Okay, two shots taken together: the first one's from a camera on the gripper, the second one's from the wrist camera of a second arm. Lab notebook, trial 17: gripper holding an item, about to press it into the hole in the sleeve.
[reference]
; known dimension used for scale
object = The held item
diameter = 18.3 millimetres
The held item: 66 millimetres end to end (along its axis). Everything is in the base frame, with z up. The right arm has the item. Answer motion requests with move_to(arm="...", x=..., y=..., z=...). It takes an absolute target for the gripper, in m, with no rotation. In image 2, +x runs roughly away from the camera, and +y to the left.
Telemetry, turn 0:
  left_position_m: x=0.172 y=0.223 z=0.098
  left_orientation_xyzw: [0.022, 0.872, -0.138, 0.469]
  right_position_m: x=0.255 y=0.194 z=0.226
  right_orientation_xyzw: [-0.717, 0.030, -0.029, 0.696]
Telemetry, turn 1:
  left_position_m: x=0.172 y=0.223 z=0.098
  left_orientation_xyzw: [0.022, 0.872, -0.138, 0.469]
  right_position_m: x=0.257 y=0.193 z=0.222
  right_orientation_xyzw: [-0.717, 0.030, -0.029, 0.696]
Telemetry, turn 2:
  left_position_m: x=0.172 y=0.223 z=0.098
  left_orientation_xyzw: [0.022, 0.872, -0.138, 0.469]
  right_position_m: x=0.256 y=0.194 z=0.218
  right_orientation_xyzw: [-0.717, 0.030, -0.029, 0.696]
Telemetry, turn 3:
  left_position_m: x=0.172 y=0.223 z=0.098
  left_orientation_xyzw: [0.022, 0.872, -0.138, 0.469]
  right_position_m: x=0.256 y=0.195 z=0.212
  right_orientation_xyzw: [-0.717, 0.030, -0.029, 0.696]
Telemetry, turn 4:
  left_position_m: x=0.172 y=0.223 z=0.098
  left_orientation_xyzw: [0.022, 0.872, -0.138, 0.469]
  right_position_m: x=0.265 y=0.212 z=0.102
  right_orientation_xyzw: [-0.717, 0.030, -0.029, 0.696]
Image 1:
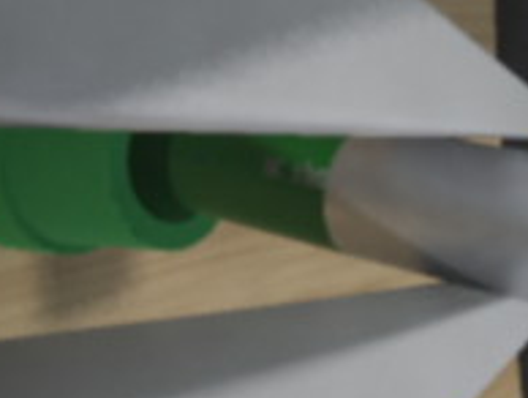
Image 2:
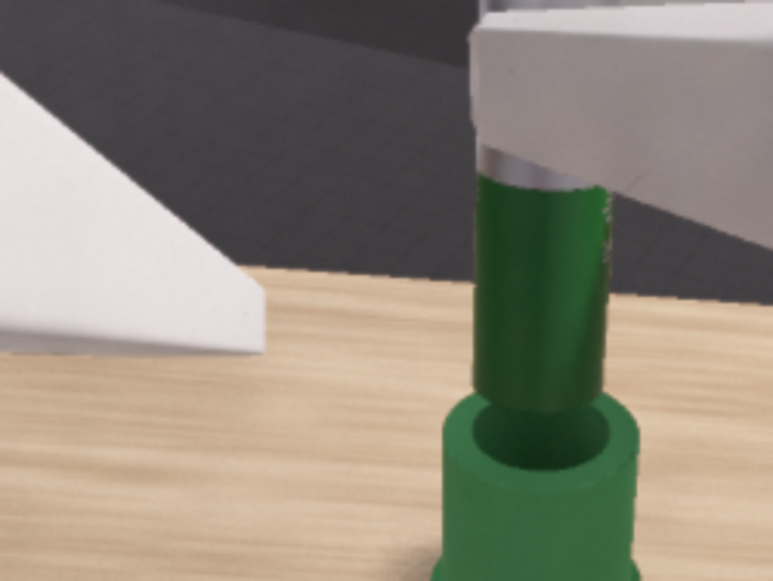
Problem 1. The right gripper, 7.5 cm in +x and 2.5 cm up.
move_to(arm="right", x=0.340, y=0.212, z=0.127)
